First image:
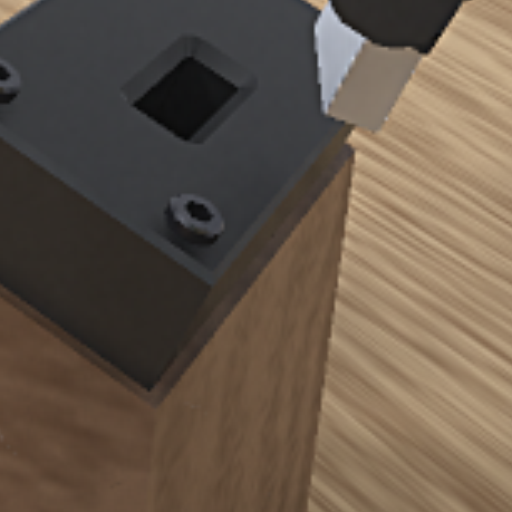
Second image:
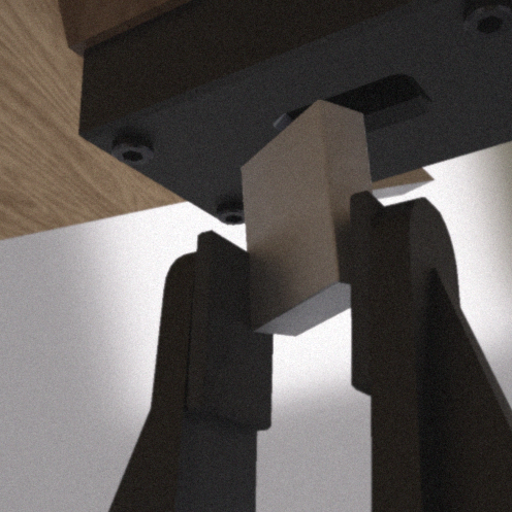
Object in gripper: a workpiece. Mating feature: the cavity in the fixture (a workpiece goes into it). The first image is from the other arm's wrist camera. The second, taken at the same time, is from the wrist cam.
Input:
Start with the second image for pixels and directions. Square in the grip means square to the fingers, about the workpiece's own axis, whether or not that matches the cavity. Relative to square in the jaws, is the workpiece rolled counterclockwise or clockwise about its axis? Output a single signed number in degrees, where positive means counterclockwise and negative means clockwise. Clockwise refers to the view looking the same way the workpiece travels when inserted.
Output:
24.7
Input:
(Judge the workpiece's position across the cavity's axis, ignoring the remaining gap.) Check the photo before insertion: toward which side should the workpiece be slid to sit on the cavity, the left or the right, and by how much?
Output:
The right, 7.1 mm
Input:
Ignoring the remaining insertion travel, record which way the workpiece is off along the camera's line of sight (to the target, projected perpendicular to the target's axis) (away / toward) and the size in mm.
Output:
Toward, 12.5 mm
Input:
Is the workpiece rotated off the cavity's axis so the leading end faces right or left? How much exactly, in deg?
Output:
left, 2.9°
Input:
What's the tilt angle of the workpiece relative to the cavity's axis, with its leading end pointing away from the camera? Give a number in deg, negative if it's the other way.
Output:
-0.2
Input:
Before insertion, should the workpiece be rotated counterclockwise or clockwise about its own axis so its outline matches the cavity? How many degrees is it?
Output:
clockwise, 24.8°
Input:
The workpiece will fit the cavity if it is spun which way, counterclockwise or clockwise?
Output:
clockwise
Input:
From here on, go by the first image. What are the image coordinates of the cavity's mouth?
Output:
[192, 86]
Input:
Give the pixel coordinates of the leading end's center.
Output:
[345, 78]
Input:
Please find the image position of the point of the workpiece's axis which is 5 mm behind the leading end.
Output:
[364, 43]
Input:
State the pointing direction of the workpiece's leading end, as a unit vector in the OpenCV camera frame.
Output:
[-0.39, 0.82, 0.42]
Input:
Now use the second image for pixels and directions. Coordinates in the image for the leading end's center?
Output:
[299, 141]
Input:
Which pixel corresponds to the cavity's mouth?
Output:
[352, 114]
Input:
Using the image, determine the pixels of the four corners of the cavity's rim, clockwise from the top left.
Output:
[283, 122], [400, 81], [422, 107], [309, 144]
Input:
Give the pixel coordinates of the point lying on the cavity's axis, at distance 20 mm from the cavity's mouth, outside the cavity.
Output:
[360, 244]
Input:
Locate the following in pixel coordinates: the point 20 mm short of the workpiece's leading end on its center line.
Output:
[313, 294]
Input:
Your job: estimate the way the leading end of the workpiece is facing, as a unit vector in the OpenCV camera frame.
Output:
[-0.09, -0.94, 0.33]
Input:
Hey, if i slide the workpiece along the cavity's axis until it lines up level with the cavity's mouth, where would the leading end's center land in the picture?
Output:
[296, 63]
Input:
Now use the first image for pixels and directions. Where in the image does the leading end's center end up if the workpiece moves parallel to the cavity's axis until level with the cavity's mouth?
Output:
[298, 155]
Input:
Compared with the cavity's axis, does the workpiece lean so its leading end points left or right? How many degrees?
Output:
right, 1.8°
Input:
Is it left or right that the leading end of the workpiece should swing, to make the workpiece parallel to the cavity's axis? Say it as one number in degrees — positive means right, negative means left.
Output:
-1.8
